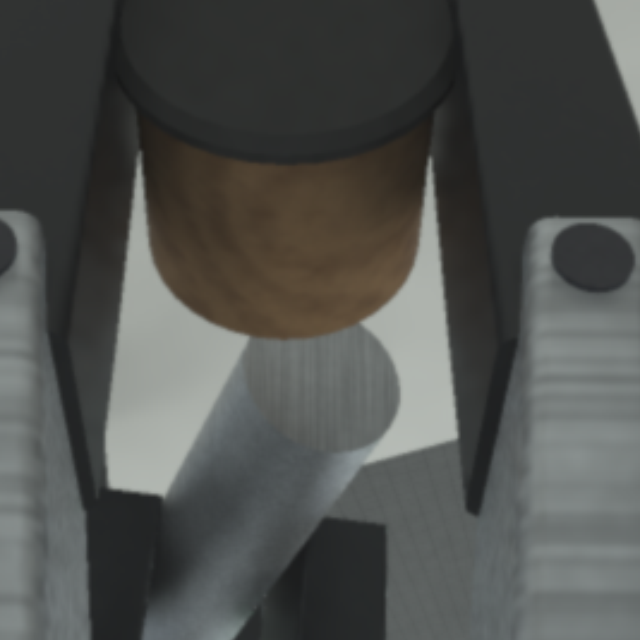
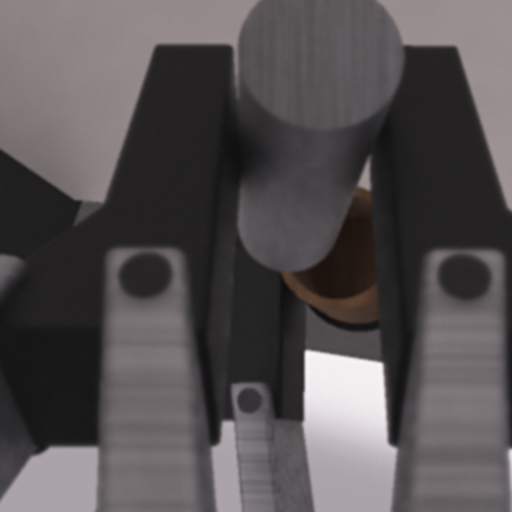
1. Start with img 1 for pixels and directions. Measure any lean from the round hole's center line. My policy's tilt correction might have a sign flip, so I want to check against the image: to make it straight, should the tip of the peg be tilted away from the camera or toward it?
The tip should be tilted away from the camera.
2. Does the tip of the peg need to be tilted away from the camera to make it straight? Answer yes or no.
yes
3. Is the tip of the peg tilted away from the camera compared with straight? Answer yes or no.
no
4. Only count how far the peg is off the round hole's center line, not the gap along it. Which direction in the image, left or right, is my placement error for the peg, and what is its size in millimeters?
Right, 3.9 mm
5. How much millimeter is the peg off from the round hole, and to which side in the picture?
3.9 mm to the right
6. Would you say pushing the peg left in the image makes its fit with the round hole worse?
No
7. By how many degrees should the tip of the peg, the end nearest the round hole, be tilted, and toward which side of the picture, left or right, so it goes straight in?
17° to the left
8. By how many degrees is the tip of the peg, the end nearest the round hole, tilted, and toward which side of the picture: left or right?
17° to the right
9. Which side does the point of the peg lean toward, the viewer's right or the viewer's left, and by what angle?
The viewer's right, 17°
